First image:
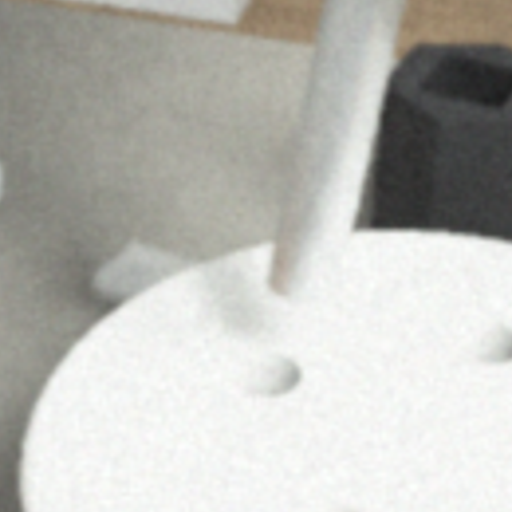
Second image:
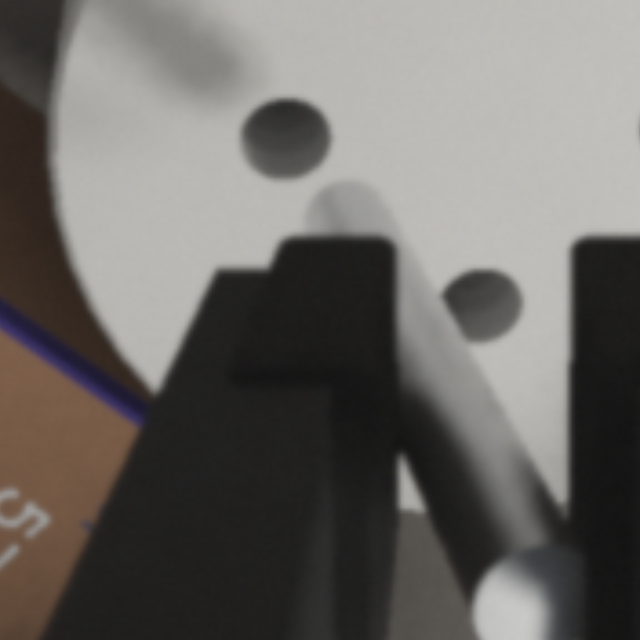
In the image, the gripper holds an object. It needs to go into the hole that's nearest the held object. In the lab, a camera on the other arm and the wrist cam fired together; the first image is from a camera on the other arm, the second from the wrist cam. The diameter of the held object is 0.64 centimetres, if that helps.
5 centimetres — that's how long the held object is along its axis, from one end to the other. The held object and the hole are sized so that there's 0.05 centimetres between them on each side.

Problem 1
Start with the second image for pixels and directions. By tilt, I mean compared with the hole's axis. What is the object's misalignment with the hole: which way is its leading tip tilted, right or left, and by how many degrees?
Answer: Left, 7 degrees
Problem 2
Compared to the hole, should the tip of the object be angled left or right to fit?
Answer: Right.
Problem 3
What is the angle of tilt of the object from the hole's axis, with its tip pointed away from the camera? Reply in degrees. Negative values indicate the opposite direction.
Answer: +7
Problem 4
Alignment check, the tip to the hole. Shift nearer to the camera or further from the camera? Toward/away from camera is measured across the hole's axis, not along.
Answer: Nearer
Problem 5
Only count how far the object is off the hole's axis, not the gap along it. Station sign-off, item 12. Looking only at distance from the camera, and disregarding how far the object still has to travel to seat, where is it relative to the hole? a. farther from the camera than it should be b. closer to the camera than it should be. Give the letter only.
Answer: a
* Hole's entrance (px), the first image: (264, 374)
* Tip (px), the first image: (300, 285)
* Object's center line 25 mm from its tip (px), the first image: (358, 29)
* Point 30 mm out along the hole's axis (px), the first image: (272, 94)
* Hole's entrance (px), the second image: (285, 139)
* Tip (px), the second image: (346, 220)
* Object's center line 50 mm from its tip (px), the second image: (537, 601)
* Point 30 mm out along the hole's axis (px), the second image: (309, 350)
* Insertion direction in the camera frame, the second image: [-0.15, -0.38, 0.91]
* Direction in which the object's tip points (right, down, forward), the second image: [-0.25, -0.25, 0.93]
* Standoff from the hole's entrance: 12.1 mm
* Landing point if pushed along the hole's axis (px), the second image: (334, 145)
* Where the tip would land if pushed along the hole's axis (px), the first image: (296, 391)
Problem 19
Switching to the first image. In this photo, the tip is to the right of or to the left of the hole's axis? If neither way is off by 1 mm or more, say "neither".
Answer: Right
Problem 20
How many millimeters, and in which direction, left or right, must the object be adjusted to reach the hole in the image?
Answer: 3.1 mm, left
